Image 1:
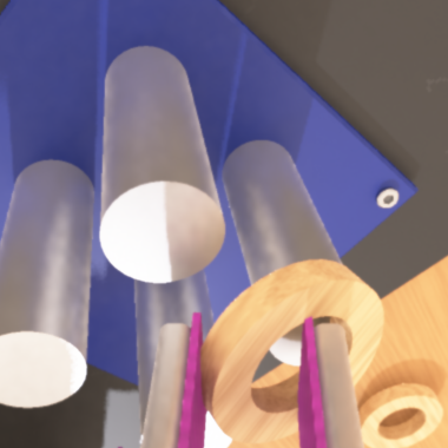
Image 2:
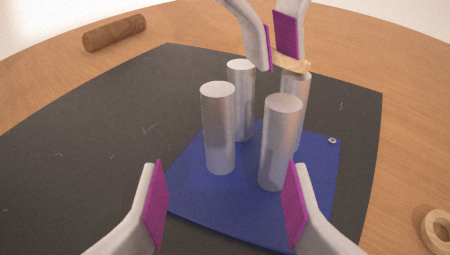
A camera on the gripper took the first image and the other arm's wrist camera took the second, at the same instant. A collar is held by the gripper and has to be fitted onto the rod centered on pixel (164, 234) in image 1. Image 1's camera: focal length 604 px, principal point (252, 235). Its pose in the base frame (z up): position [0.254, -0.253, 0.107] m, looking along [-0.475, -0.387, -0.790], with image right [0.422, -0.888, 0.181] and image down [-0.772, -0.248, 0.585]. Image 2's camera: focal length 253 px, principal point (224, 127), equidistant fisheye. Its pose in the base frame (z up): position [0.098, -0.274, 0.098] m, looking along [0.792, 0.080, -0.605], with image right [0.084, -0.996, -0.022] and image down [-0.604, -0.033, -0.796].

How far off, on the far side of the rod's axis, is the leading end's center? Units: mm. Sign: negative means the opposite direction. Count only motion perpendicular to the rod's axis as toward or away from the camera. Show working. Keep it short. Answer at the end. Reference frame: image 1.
Image 1: leading end at (282, 342), rod at (164, 234)
Image 2: leading end at (281, 62), rod at (241, 64)
Let g be the gap along the axis, d the offset away from image 1's camera, and s the offset to the right in image 1
s ≈ 11.5 mm
In image 1 it looks 15.6 mm out along the axis: 0.59 g + 0.8 d - 0.11 s = 15.6
In image 2 it looks 1.2 mm out along the axis: 0.92 g - 0.33 d + 0.21 s = 1.2
Solving: g = 4.9 mm, d = 17.4 mm
=> 17.4
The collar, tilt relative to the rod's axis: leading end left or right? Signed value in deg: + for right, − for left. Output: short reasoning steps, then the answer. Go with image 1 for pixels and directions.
Leading end at (282, 342)
10 mm back along its center line: (328, 394)
If it were straight, that would be at (301, 403)
The difference has a component of 28.8 px right
At about 8.44 px/mm, that's 28.8 / 8.44 = 3.4 mm
Its tail end leans asin(3.4 / 10) = 20° that way, so its leading end points left
=> -20
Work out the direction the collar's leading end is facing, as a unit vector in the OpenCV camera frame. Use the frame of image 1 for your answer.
[-0.51, -0.50, 0.70]
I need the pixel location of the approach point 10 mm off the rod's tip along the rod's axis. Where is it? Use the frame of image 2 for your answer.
(241, 45)
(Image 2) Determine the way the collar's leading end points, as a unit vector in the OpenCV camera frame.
[-0.29, 0.84, 0.46]
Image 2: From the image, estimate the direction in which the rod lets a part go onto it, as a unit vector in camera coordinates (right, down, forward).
[0.02, 0.80, 0.60]
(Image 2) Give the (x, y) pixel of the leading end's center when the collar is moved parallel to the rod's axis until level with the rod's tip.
(281, 72)
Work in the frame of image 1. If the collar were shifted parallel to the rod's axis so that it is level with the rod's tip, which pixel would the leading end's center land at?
(274, 315)
